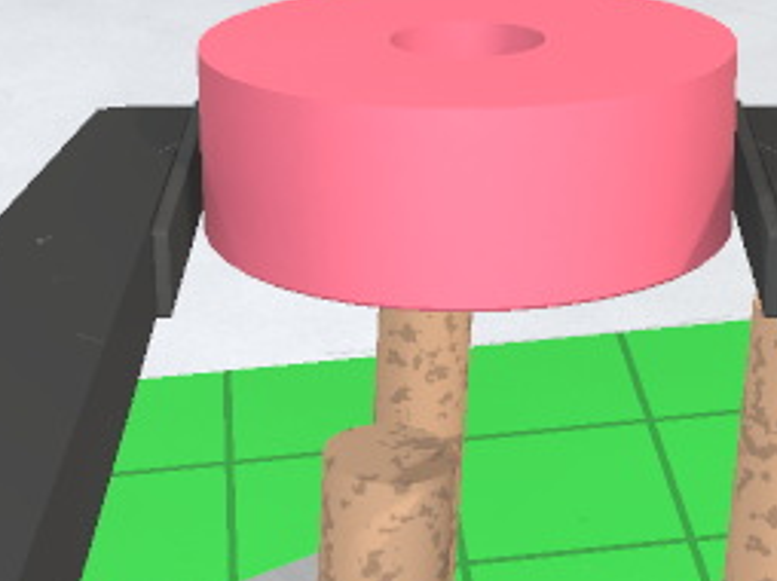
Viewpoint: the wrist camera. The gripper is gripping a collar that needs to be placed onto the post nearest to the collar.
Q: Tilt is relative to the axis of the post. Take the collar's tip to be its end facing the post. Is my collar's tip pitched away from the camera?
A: No.

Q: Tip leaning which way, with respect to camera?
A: Toward the camera.

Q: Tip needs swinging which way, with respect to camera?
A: Away from the camera.

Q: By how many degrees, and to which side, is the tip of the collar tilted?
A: 4° to the right

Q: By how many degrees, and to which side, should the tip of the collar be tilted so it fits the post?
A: 4° to the left

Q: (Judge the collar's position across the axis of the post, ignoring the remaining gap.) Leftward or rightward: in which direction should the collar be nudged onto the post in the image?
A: Leftward

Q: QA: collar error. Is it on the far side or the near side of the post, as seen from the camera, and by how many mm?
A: Near side, 3 mm

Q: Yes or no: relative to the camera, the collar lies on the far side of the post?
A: No
